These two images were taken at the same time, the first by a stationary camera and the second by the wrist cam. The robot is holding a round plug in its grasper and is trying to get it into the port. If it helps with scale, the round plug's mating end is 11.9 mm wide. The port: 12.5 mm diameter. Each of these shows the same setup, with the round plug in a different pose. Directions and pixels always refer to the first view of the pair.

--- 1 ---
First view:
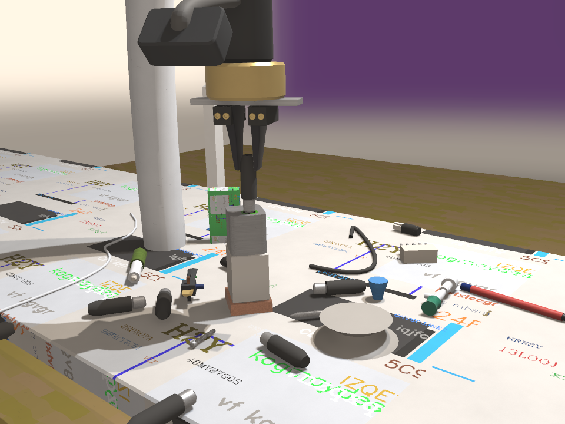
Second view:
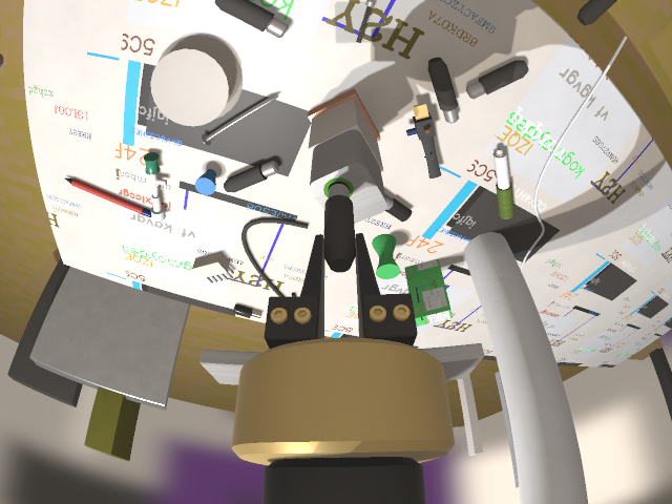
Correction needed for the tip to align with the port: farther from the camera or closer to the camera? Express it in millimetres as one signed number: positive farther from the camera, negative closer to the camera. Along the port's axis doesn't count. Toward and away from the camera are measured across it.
0.0

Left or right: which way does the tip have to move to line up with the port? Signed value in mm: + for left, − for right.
0.0

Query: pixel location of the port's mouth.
[249, 211]

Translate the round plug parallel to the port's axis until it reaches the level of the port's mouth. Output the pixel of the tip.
[249, 211]

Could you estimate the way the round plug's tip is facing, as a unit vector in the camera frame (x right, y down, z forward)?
[0.01, 0.97, 0.26]

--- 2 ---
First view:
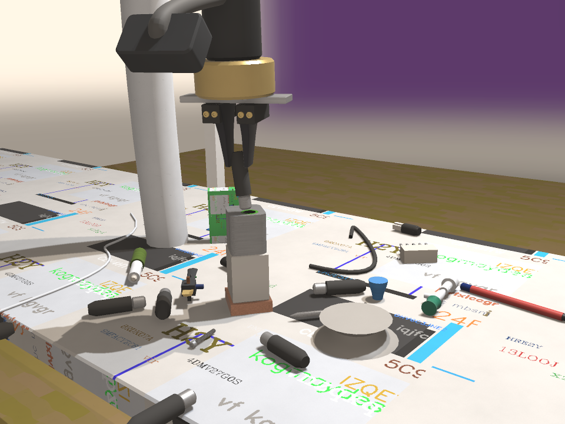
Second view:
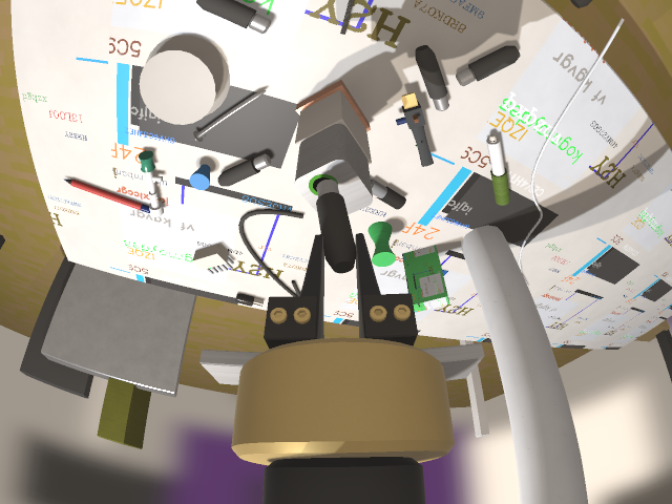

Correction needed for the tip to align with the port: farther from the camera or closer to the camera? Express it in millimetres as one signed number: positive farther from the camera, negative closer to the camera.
2.5

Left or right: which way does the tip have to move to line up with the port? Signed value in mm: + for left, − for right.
-3.3

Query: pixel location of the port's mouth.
[249, 211]

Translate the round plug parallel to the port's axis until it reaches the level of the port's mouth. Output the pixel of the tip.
[246, 212]

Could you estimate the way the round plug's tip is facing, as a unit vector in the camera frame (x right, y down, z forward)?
[0.14, 0.98, 0.17]

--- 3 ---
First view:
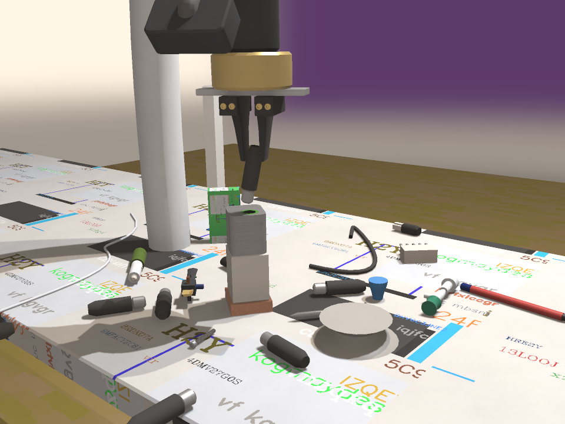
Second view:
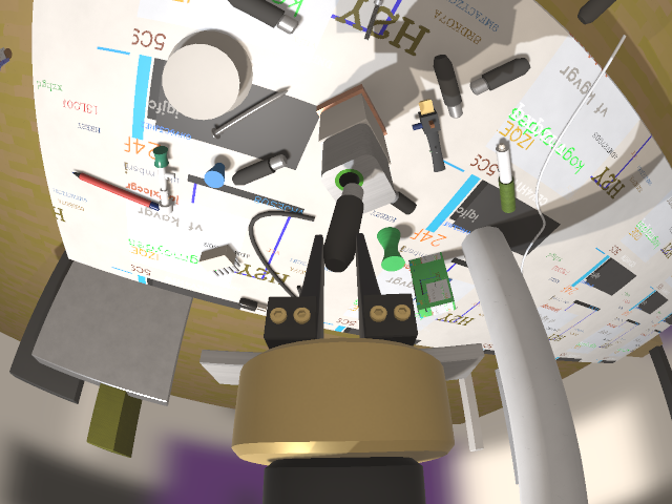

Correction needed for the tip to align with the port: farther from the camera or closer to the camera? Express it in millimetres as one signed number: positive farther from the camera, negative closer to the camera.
0.2

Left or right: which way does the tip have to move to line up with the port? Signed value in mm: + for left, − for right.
-2.4

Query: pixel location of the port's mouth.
[249, 211]

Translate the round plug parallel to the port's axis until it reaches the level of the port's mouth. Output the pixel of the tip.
[246, 212]

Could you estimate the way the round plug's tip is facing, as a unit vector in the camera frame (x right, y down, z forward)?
[-0.18, 0.94, 0.29]

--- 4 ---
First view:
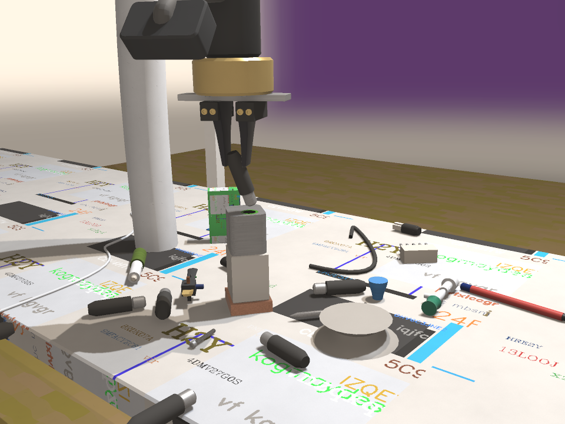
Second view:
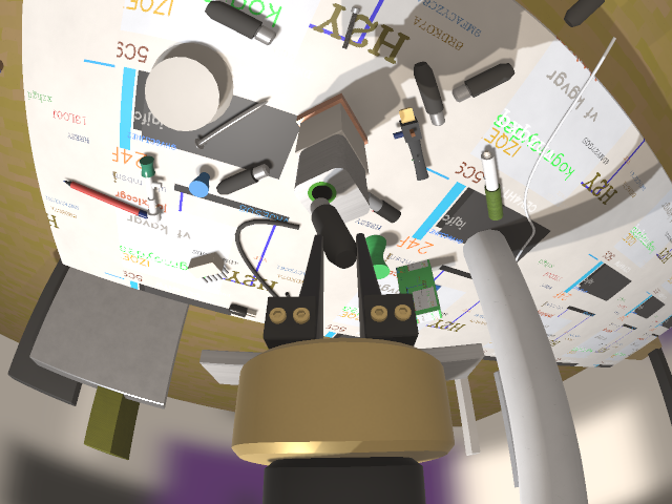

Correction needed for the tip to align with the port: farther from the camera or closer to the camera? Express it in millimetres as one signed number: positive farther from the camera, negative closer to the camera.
-3.0

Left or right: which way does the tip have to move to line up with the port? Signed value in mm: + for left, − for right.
2.7

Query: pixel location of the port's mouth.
[249, 211]

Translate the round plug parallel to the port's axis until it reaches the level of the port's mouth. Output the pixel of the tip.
[252, 211]

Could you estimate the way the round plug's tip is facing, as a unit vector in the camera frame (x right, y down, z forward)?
[0.32, 0.87, 0.39]
